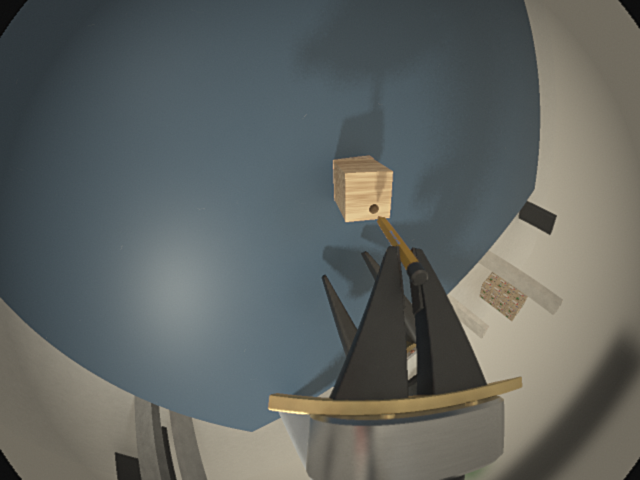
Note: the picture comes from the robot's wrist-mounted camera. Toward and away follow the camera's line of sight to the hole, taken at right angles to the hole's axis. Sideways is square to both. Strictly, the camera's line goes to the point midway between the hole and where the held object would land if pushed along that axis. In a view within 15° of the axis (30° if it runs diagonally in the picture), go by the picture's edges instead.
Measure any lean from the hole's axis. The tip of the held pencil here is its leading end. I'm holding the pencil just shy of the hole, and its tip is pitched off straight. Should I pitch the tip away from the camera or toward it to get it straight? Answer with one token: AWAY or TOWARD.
TOWARD
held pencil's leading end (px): (378, 216)
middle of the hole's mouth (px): (374, 209)
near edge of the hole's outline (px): (371, 205)
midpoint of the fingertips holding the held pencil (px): (402, 251)
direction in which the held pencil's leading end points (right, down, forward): [0.02, -0.38, 0.92]
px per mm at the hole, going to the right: 1.2
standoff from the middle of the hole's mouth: 11 mm
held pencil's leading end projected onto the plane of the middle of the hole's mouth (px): (373, 210)
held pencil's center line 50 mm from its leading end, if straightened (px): (405, 251)
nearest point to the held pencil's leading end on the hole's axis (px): (378, 214)
